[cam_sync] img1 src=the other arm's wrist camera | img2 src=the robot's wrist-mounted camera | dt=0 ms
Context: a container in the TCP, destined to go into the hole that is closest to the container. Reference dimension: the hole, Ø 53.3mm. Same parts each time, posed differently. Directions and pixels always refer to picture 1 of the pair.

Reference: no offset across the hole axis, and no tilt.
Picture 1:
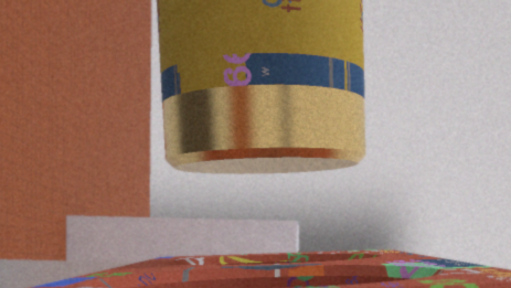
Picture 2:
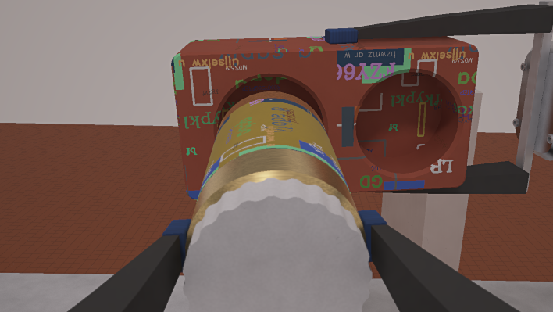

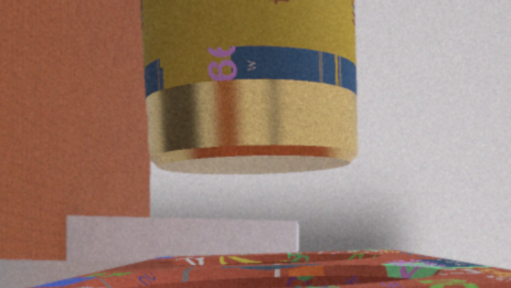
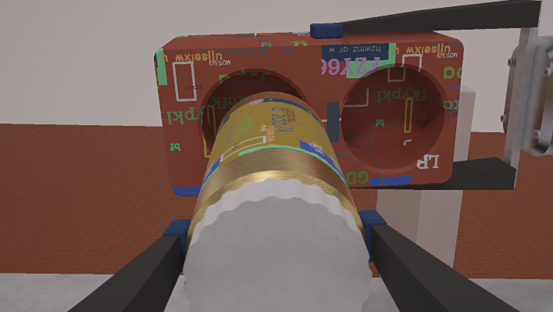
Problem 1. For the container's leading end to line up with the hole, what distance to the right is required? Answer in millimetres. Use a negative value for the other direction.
3
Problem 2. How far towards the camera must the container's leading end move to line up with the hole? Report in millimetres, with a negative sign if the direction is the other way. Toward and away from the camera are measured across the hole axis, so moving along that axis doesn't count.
-7
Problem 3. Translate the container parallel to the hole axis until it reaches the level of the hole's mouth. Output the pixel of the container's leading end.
[259, 260]
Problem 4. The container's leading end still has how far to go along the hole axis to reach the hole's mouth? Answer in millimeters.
23 mm

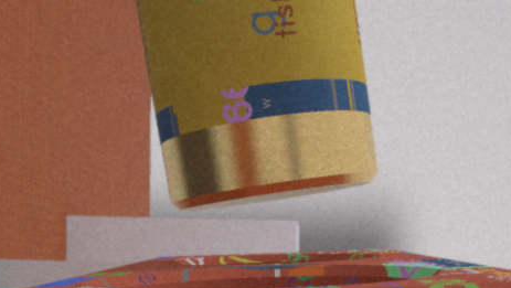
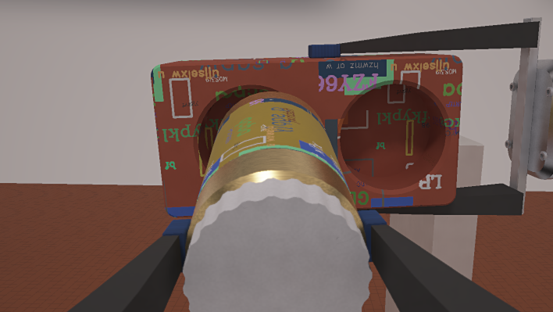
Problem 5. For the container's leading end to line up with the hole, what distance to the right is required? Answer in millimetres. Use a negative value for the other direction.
-2
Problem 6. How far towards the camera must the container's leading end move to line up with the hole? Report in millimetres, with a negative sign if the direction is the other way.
-9
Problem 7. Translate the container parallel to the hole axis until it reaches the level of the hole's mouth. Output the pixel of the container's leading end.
[278, 259]
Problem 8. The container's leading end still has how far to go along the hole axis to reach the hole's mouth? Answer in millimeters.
15 mm

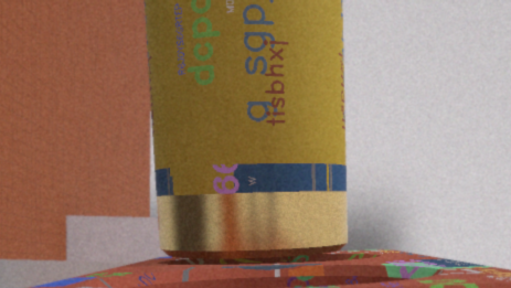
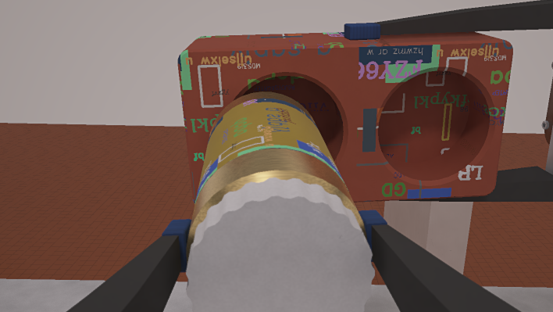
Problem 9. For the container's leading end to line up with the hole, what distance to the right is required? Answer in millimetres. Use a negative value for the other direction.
4
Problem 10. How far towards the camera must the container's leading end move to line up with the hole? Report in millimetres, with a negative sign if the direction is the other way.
10
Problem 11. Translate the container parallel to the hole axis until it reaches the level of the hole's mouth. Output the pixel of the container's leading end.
[255, 257]
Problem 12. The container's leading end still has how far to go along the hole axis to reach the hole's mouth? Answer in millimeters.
2 mm
